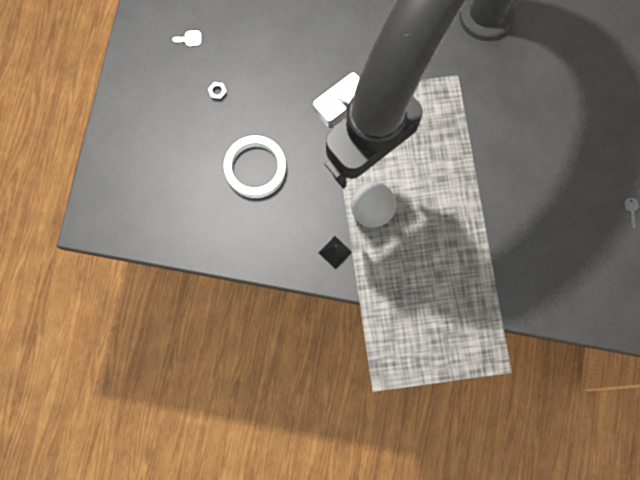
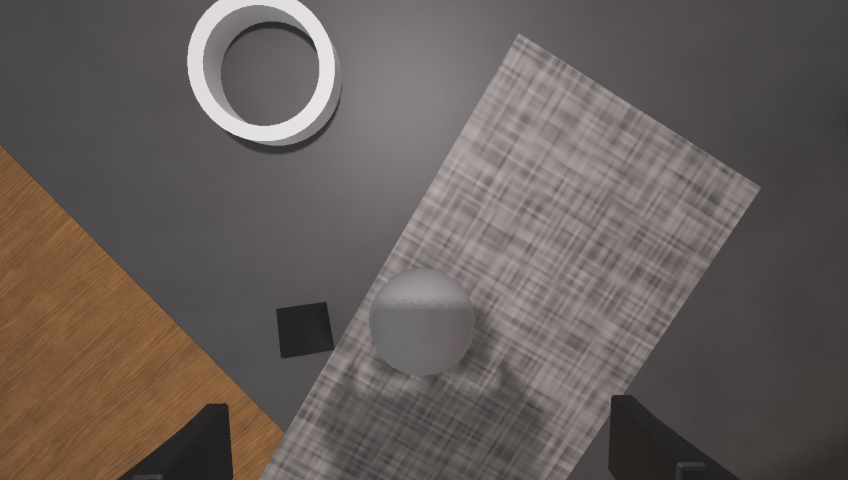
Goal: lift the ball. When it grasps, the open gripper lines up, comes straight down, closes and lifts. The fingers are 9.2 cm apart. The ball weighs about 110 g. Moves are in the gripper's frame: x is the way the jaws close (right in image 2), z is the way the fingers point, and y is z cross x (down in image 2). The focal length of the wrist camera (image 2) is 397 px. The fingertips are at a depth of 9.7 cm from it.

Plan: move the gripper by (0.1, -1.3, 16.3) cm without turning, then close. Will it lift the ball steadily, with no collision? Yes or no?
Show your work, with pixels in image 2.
Open fingertips: (349, 266) and (491, 264)
Their height above the table: 4.3 cm
Way in: clear.
The fingers overlap it by 1.0 cm from their tips.
They only catch its edge, so the first finger pushes it aside.
Answer: No

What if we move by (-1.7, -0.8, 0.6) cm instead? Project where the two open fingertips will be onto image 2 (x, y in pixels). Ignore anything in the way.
(174, 398) and (533, 390)

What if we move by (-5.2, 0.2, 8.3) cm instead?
(201, 333) and (406, 329)

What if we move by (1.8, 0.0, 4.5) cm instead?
(340, 362) and (597, 357)

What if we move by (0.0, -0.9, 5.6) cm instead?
(298, 329) and (539, 324)

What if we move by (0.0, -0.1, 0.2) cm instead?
(235, 432) and (604, 424)

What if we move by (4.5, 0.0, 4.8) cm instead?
(417, 356) and (667, 352)

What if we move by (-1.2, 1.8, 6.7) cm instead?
(279, 383) and (501, 378)
